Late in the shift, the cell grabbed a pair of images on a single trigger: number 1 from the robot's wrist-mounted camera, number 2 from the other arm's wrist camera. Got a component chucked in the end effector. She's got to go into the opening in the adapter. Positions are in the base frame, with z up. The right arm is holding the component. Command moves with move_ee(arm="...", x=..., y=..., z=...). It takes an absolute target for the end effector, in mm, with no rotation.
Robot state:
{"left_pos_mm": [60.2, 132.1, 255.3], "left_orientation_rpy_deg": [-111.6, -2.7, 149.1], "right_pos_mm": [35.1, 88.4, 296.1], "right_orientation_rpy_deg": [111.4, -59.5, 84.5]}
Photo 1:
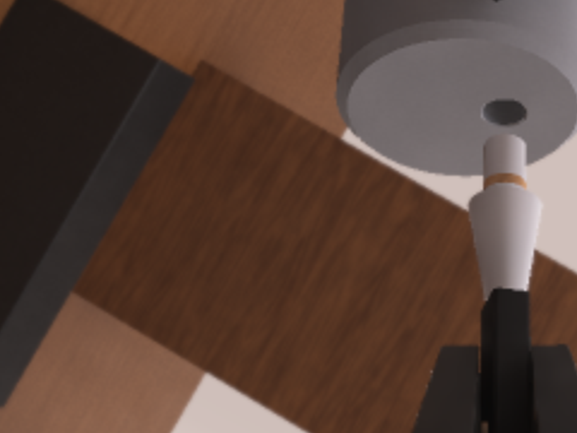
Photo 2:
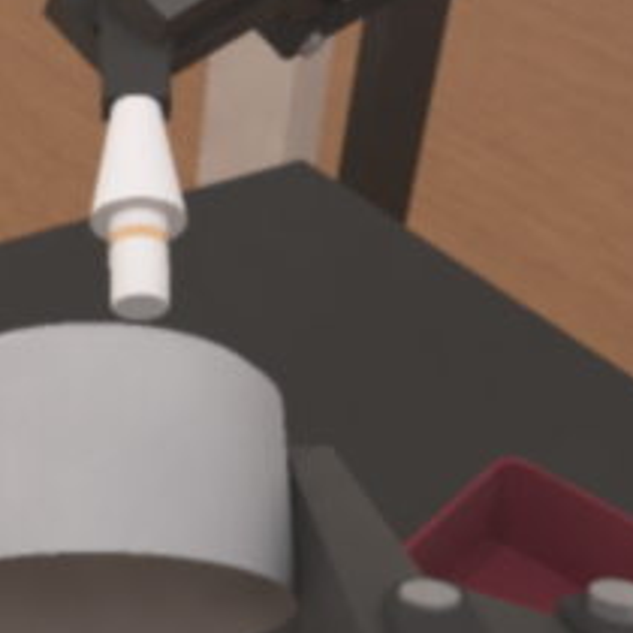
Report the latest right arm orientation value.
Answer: [111.4, -59.5, 84.5]
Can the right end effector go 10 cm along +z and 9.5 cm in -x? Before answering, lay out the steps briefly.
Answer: Now at [35.1, 88.4, 296.1]
Move by [-95.0, 0.0, 100.0]
x: 35.1 - 95.0 = -59.9
y: 88.4 + 0.0 = 88.4
z: 296.1 + 100.0 = 396.1
So: move_ee(arm="right", x=-59.9, y=88.4, z=396.1)
